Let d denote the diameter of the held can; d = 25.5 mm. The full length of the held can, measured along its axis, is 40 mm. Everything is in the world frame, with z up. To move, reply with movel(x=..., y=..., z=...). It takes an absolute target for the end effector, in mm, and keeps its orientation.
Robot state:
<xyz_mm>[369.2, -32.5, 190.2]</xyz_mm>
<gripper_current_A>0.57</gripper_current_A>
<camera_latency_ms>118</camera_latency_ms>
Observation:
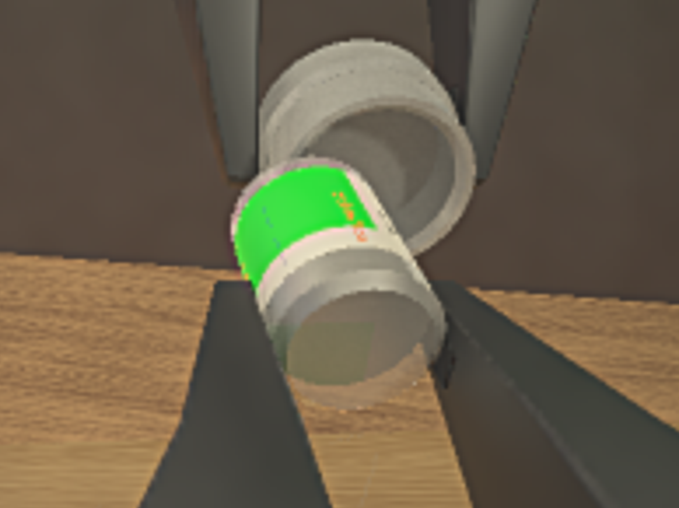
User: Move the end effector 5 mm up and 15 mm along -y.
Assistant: movel(x=369.2, y=-47.5, z=195.2)
